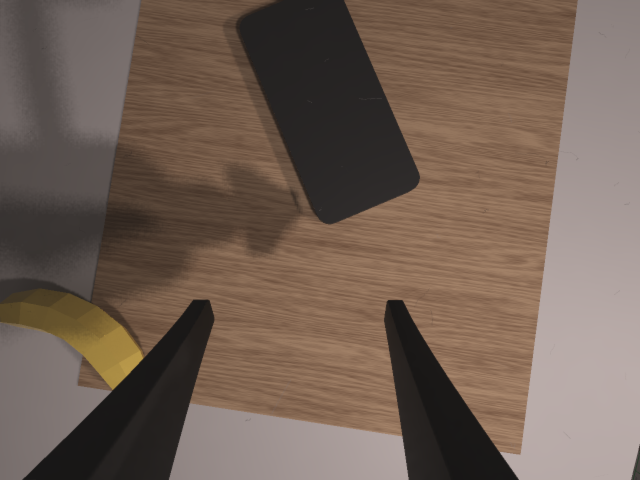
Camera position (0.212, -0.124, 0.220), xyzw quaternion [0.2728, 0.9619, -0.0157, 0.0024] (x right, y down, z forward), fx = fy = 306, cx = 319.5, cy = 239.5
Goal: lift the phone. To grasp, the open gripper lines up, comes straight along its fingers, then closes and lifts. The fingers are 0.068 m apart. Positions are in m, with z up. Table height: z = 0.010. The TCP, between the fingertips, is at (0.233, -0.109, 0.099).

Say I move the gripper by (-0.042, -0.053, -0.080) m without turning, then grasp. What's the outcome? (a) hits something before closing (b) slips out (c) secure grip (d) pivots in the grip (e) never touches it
a

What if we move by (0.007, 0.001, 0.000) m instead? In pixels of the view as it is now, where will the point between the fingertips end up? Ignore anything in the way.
(283, 320)

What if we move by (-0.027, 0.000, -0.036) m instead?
(348, 268)
